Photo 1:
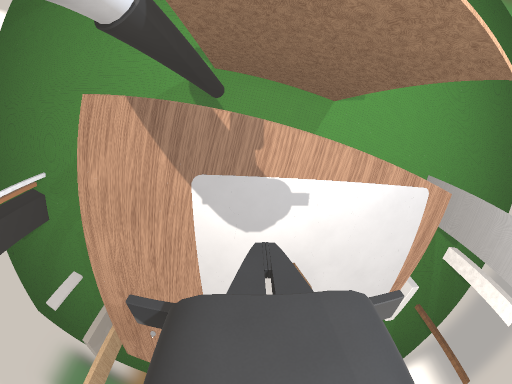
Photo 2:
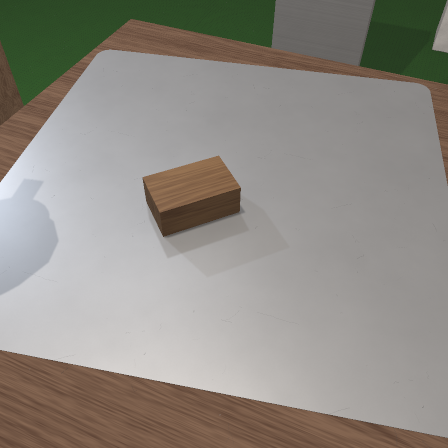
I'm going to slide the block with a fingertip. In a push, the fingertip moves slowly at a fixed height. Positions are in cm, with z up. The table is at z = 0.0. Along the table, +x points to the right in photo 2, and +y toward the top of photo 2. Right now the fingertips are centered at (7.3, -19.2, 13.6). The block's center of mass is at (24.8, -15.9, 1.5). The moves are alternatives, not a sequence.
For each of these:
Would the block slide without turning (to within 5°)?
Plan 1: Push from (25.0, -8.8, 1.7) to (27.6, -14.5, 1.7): No.
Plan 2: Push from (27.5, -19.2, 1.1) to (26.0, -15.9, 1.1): No.
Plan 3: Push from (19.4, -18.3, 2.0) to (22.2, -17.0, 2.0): Yes.
